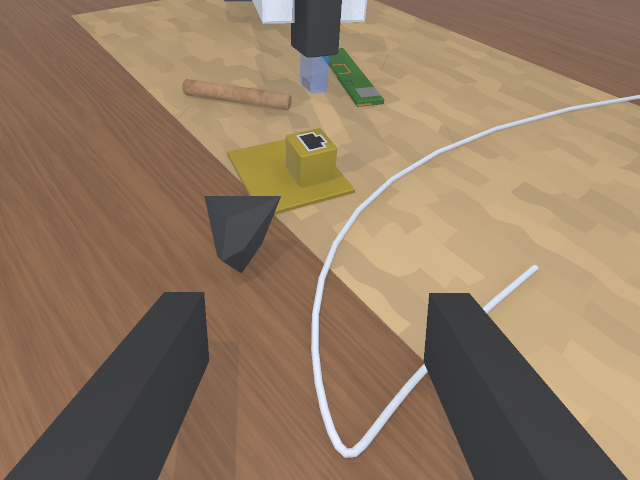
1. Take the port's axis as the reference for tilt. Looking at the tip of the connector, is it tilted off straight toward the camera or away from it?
Toward
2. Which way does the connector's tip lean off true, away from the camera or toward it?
Toward
